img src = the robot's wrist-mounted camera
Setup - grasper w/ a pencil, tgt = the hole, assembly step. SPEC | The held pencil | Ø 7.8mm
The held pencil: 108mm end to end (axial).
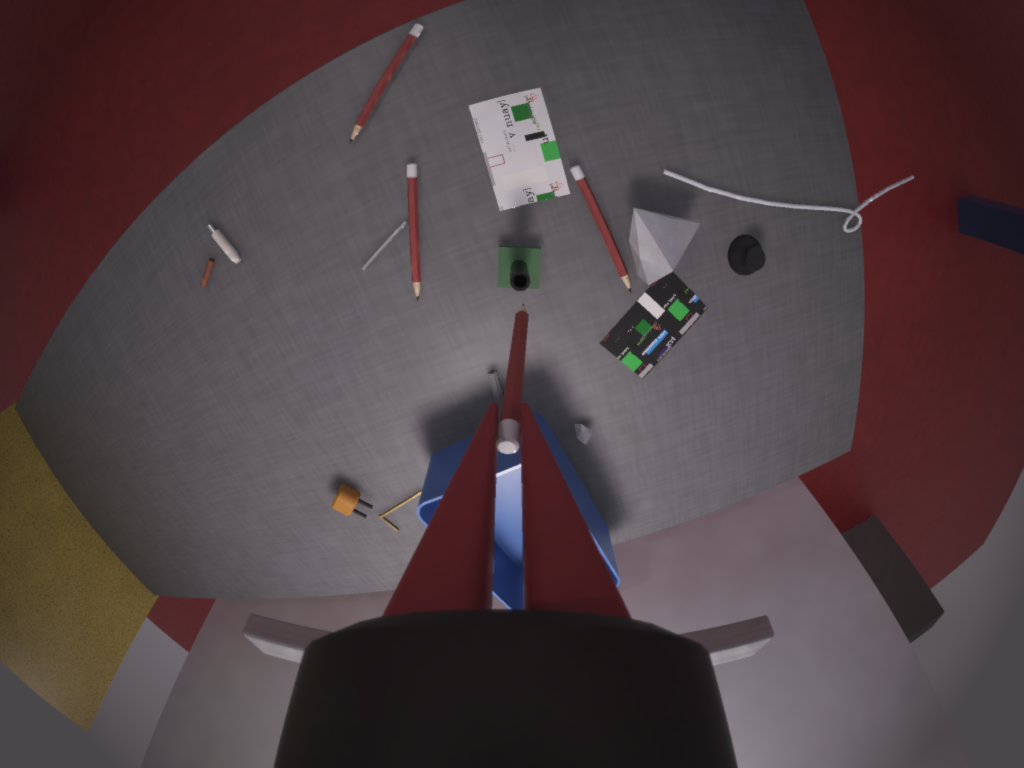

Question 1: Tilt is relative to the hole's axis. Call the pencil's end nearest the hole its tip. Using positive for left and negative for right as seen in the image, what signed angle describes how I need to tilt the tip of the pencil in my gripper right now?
4.1°

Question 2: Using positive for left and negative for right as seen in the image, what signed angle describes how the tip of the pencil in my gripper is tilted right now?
-4.1°

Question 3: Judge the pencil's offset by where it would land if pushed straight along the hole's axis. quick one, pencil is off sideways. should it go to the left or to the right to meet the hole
to the left

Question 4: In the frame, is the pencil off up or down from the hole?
down

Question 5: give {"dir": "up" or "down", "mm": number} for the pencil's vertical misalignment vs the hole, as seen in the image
{"dir": "down", "mm": 3.9}

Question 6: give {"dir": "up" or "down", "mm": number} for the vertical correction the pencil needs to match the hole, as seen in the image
{"dir": "up", "mm": 3.9}

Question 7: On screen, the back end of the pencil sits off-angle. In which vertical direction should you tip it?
Up

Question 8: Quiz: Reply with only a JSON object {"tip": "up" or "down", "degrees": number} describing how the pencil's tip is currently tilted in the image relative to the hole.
{"tip": "up", "degrees": 9.6}
